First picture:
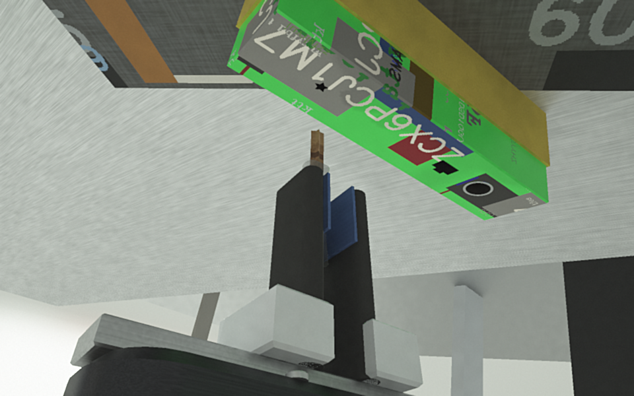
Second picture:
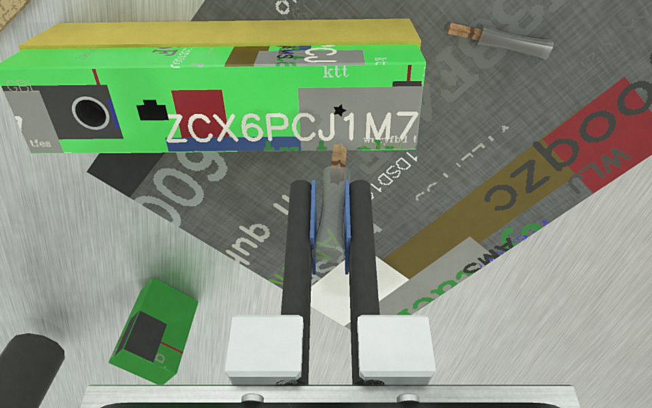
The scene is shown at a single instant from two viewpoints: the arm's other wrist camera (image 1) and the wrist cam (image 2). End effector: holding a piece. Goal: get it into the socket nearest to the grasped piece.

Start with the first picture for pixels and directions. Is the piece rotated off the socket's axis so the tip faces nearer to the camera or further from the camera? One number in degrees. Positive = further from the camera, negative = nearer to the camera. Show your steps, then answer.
If it were straight, the piece would be seen about 55° from end-on
It's seen about 51° from end-on
Its tail end leans 55 - 51 = 4° nearer to the camera, so its tip points further from the camera
Final answer: 4
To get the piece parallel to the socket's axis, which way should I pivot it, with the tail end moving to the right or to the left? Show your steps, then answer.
Tip at (316,133)
10 mm back along its center line: (316,154)
If it were straight, that would be at (312,155)
The difference has a component of 3.8 px to the right
At about 2.76 px/mm, that's 3.8 / 2.76 = 1.4 mm
Its tail end leans asin(1.4 / 10) = 8° that way, so its tip points to the left
Final answer: Left
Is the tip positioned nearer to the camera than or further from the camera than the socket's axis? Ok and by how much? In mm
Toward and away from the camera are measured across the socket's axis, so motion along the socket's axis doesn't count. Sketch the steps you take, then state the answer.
The first picture: tip at (316,133), socket at (321,87)
The second picture: tip at (339,147), socket at (339,110)
Let g be the gap along the axis, d the offset away from the first picture's camera, and s the offset to the right in the first picture
s ≈ 2.1 mm
In the first picture it looks 16.6 mm out along the axis: 0.76 g + 0.65 d = 16.6
In the second picture it looks 13.5 mm out along the axis: 0.41 g - 0.81 d + 0.42 s = 13.5
Solving: g = 24.5 mm, d = -3.2 mm
Final answer: 3.2 mm nearer
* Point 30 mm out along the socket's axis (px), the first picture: (308,148)
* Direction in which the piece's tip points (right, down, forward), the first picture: [0.02, -0.86, 0.51]
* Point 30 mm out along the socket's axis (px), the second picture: (340,146)
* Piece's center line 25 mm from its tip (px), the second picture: (334,193)
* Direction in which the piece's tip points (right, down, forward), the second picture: [0.08, -0.69, 0.72]
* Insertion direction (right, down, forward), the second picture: [0.00, -0.59, 0.81]
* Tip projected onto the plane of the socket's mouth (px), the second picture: (338,118)
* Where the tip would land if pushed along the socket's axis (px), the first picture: (327,83)
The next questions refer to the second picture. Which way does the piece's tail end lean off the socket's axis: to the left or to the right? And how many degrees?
5° left
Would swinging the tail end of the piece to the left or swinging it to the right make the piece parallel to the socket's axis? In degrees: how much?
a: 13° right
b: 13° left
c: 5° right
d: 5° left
c
